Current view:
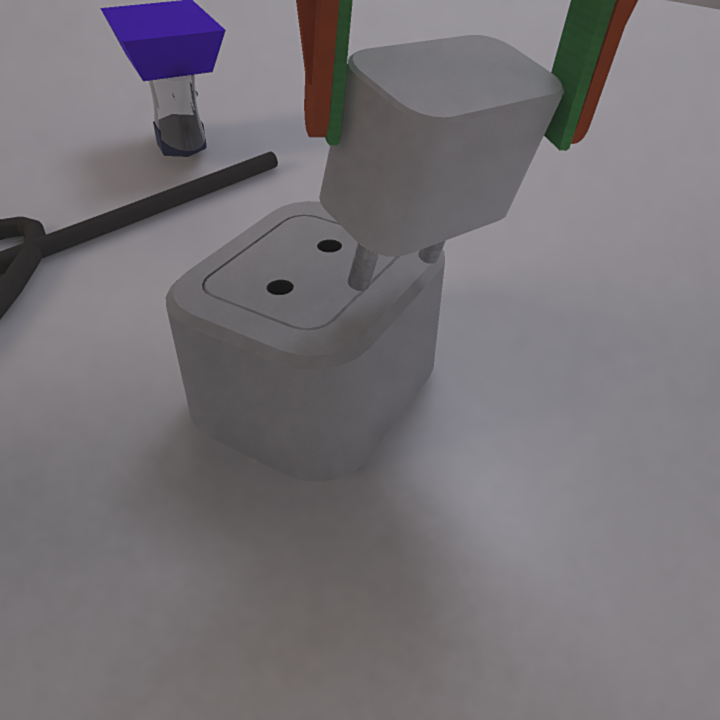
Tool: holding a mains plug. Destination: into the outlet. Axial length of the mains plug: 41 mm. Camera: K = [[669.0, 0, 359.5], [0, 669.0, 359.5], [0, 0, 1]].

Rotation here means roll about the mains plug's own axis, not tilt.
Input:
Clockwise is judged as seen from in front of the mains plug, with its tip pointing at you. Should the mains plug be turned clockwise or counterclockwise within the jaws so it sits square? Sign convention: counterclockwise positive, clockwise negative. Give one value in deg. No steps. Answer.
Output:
28

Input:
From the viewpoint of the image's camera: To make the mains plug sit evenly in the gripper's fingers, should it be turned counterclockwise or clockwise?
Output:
clockwise

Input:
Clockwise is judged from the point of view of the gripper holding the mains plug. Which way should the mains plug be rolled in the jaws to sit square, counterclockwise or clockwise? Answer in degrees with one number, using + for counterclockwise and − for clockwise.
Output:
-28

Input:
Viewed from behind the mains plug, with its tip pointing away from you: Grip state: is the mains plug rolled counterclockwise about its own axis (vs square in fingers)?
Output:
yes
